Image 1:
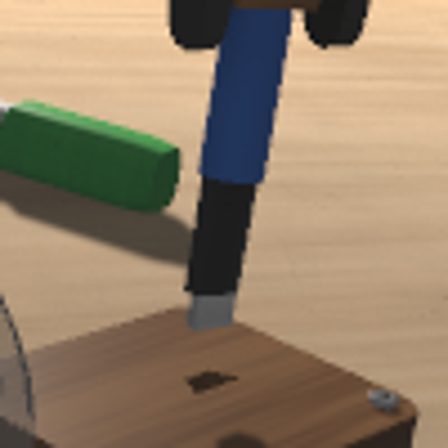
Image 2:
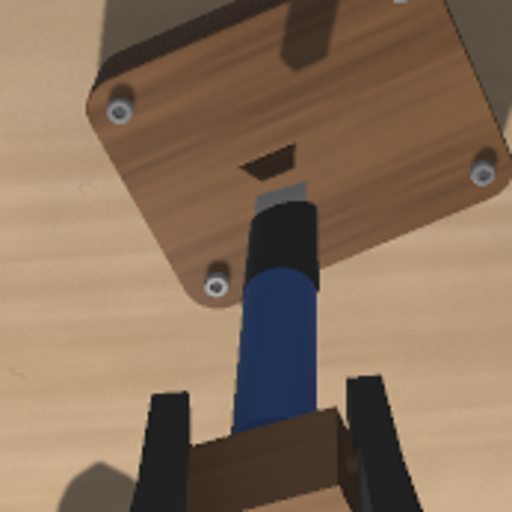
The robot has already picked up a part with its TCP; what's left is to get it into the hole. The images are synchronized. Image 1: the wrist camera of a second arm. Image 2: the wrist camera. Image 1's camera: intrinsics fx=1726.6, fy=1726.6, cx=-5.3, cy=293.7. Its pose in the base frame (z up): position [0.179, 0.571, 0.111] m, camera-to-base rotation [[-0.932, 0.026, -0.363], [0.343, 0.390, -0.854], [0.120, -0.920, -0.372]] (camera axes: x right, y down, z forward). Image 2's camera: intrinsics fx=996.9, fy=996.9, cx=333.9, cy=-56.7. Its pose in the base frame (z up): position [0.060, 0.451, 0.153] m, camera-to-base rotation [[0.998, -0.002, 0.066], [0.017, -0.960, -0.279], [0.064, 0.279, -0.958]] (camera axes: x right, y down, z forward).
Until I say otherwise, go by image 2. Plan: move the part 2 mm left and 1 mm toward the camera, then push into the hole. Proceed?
Not yet. Tilt the part's rear end 3° right and 5° toward the camera, pivoting on its tip. Twist it 5° counterclockwise, as seen from its rear end. Then make that move, and guide it straight in.
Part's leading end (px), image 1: [205, 325]
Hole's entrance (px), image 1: [208, 380]
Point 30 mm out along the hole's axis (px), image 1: [244, 184]
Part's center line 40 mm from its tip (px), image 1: [253, 47]
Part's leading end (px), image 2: [284, 195]
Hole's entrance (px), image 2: [272, 164]
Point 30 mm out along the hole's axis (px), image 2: [274, 278]
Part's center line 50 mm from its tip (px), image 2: [272, 482]
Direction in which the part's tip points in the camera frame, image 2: [-0.02, -0.36, 0.93]
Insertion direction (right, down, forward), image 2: [-0.06, -0.28, 0.96]
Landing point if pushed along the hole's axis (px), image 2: [283, 167]
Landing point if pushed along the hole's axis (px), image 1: [195, 379]
